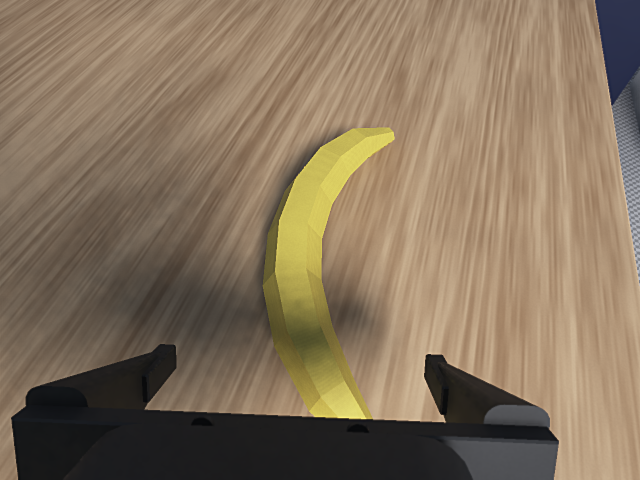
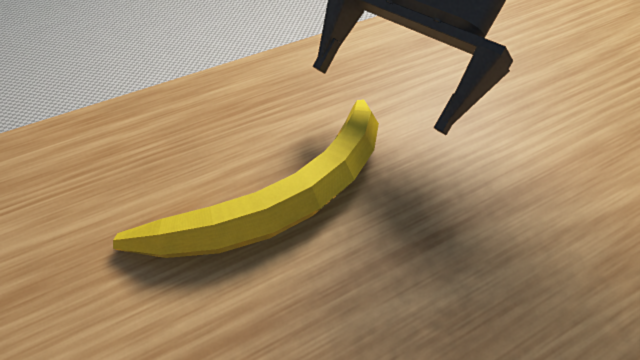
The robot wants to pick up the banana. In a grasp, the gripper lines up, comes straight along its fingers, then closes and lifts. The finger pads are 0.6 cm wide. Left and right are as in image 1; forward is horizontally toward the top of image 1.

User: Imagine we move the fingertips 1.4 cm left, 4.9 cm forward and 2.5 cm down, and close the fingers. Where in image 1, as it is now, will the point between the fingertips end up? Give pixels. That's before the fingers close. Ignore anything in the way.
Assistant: (275, 276)

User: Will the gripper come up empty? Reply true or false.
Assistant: false

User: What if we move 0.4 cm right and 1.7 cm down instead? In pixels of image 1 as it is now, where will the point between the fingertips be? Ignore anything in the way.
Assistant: (312, 375)

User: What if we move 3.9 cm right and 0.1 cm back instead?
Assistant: (410, 365)

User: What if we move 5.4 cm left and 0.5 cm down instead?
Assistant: (153, 366)

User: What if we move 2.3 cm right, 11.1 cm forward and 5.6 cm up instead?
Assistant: (359, 41)
